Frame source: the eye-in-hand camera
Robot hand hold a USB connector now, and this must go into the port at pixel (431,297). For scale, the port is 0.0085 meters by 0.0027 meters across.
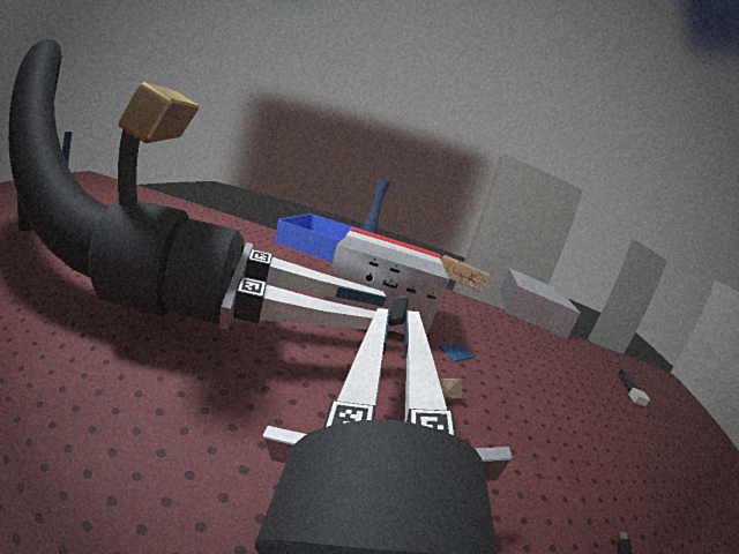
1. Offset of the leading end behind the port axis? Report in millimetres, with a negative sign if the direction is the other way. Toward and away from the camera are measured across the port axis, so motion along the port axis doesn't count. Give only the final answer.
-12

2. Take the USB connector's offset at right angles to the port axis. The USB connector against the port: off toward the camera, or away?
toward the camera

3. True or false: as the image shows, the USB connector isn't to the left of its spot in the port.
False

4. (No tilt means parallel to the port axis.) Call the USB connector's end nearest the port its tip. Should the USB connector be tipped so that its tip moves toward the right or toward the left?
Its tip should move toward the left.

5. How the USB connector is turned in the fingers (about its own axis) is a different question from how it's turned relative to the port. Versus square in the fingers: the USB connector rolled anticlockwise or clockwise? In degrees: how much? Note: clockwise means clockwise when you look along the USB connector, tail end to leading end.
Hard to tell from this view: probably between 14° anticlockwise and 45° anticlockwise. I'd look again from closer, or from another side.

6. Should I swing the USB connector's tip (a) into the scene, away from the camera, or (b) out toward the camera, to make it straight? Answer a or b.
b

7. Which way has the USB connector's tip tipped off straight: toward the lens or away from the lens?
Away from the lens, by 2°.

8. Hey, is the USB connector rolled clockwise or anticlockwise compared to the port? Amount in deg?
Unclear from this view: probably between 11° anticlockwise and 42° anticlockwise. A closer look or another angle would help.

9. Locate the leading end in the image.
(402, 297)

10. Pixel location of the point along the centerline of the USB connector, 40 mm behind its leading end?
(396, 319)

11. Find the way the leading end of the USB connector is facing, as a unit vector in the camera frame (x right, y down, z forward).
[0.19, -0.29, 0.94]

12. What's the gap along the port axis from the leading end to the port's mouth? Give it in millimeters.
Unclear at this size: about 2 to 28 mm. A closer look would help.

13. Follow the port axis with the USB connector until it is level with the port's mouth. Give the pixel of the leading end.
(402, 288)
